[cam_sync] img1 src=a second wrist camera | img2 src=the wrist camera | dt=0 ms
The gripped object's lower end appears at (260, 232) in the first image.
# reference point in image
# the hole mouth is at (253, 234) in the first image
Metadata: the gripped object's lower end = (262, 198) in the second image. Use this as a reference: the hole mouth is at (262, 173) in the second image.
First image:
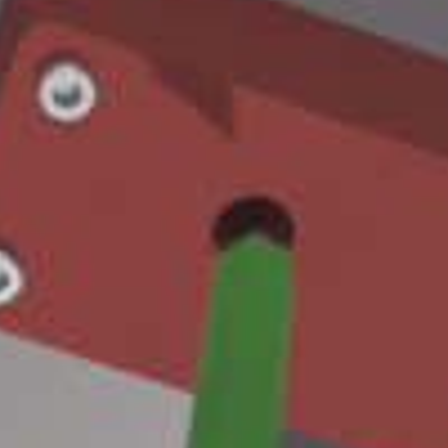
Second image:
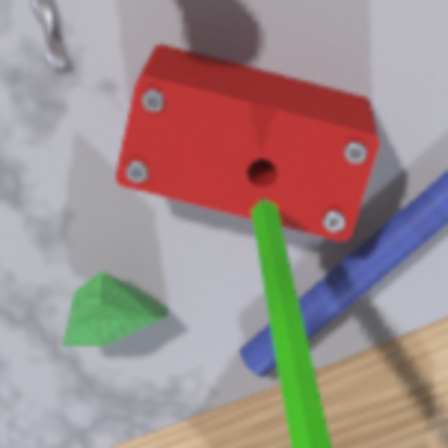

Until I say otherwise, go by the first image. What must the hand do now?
Tilt the gripped object's back end 6.4° right, pivoting on its leading end. Move the gripped object 0.6 mm left and 3.6 mm away from the camera. Then guide it straight in.
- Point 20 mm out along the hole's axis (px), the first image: (268, 326)
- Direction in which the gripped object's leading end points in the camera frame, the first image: [0.11, -0.36, 0.92]
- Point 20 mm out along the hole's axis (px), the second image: (258, 204)
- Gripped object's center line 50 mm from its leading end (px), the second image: (281, 295)
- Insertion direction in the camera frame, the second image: [0.00, -0.38, 0.93]
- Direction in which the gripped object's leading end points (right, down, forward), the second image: [-0.12, -0.38, 0.92]
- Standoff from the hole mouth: 7.9 mm
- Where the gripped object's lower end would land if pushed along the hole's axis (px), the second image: (263, 186)
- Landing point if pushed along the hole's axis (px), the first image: (254, 198)

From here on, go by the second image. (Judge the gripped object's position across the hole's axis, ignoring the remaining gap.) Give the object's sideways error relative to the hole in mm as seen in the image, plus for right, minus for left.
+0.7 mm
